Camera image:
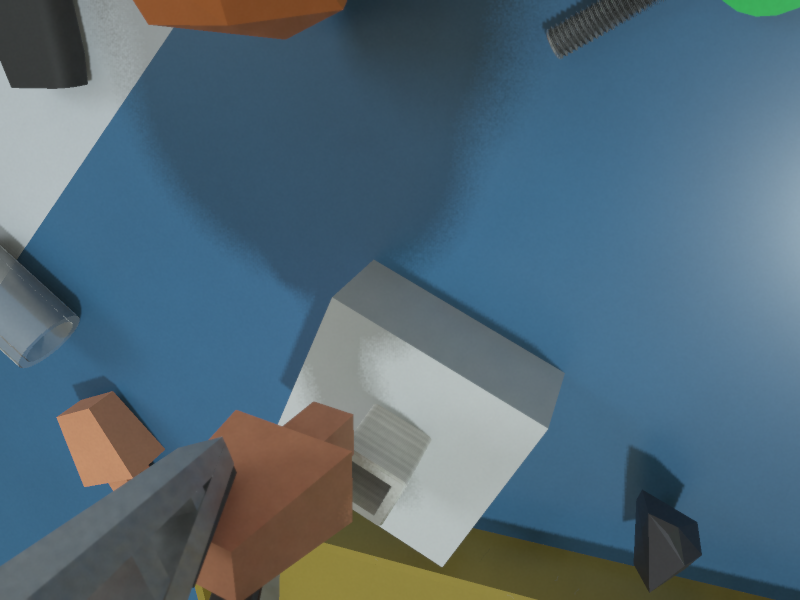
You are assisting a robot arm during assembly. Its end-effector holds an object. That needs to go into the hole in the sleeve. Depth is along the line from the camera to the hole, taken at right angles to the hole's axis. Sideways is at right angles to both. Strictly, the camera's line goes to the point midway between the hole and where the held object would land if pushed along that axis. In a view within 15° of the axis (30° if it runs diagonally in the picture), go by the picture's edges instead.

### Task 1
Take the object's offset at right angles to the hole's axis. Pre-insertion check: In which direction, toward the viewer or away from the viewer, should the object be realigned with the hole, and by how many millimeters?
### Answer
Away from the viewer, 9.0 mm

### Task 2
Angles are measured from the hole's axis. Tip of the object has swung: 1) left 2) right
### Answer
2

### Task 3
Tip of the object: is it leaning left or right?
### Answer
Right.

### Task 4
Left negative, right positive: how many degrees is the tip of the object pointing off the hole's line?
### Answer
8°

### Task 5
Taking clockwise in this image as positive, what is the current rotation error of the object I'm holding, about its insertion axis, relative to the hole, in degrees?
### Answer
-24°

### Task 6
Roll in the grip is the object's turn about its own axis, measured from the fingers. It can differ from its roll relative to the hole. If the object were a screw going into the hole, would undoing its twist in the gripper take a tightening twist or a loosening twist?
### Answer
It would take a loosening twist of 16 degrees.

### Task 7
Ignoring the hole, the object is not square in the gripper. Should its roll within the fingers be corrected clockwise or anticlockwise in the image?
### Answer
Anticlockwise

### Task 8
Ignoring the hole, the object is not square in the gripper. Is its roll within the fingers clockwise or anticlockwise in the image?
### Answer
Clockwise

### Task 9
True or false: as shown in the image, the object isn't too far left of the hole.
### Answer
False
